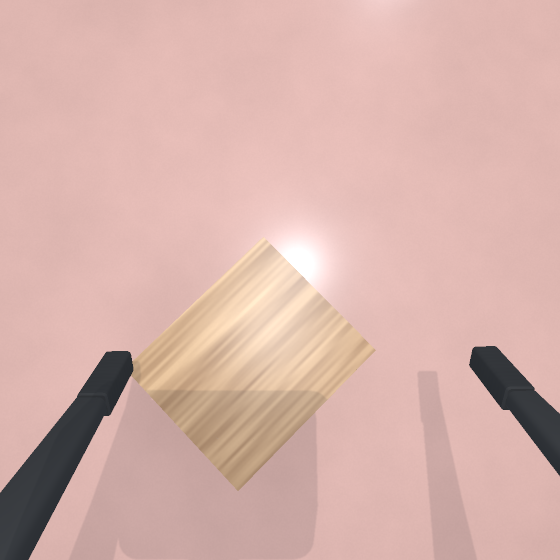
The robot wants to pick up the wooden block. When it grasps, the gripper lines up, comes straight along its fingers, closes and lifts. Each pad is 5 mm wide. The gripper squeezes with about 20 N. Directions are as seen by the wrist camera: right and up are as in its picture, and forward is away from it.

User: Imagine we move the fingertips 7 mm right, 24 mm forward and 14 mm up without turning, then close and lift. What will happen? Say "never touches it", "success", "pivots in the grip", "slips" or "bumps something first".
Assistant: bumps something first

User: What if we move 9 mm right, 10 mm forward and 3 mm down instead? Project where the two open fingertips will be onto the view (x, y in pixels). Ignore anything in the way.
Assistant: [169, 365] and [483, 361]

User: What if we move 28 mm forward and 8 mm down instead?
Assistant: [158, 368] and [436, 364]
